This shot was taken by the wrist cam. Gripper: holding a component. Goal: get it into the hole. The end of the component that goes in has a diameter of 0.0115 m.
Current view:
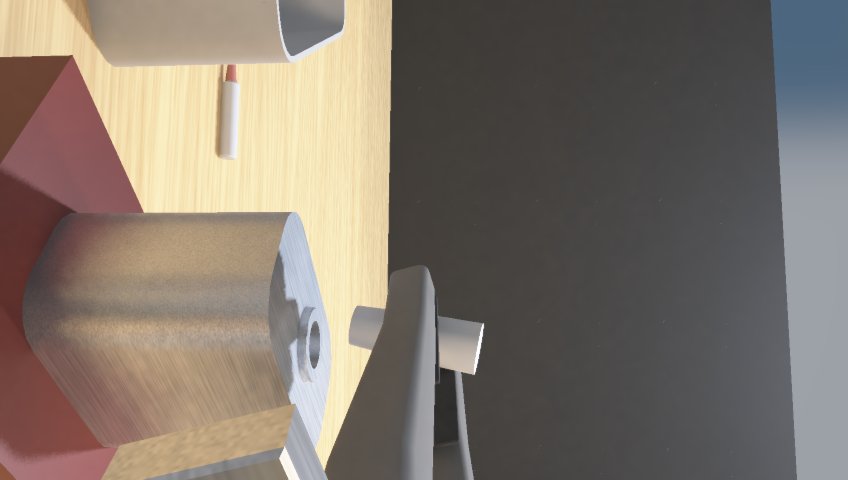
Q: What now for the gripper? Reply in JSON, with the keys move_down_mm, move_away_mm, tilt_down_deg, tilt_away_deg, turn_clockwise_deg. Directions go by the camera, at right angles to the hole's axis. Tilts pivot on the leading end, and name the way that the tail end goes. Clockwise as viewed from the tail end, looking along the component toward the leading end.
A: {"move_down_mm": 4.9, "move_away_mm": 4.6, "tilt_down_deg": -10, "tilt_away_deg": 2, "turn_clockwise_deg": 0}
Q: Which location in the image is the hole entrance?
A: (314, 344)
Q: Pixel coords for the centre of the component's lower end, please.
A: (354, 325)
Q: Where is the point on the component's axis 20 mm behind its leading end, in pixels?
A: (435, 340)
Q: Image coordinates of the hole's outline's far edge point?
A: (320, 344)
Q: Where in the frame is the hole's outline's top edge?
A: (315, 320)
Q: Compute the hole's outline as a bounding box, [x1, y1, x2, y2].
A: [309, 320, 320, 368]
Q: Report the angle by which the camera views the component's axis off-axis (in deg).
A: 78
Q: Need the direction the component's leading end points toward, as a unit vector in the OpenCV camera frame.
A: [-0.97, -0.17, 0.15]
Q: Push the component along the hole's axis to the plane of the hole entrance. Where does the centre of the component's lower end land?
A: (310, 324)
